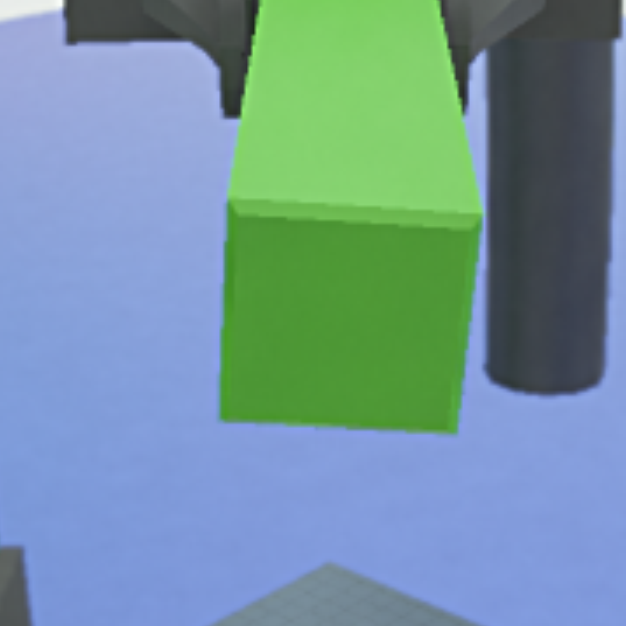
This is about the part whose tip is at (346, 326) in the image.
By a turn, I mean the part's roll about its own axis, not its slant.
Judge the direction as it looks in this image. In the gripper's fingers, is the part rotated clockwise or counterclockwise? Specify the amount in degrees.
Clockwise, 4°
